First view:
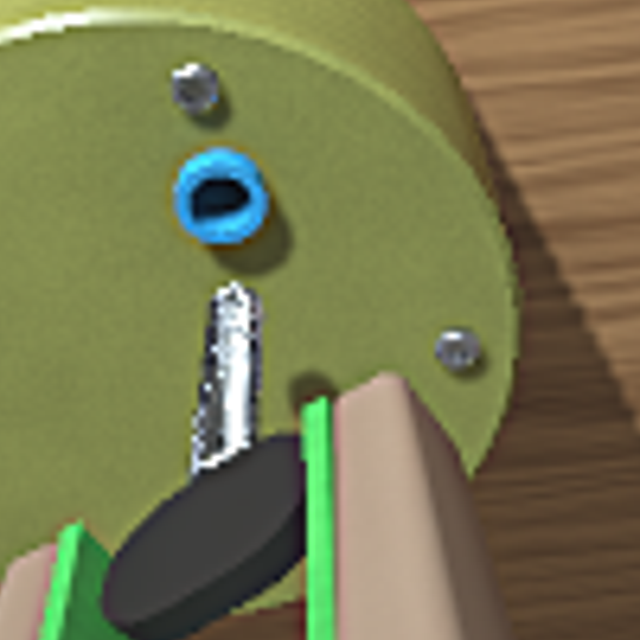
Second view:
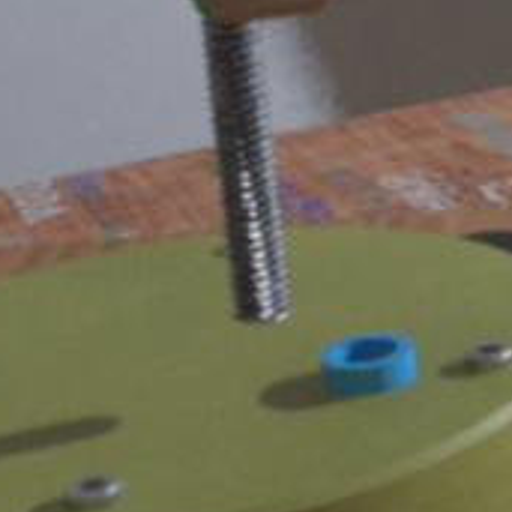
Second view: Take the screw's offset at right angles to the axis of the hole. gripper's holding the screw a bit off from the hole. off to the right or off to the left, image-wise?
to the left
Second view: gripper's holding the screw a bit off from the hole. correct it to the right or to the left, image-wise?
to the right
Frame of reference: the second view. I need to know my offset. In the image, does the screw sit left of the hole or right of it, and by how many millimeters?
Left of it, 9.9 mm
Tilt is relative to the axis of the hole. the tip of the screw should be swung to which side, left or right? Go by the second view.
right
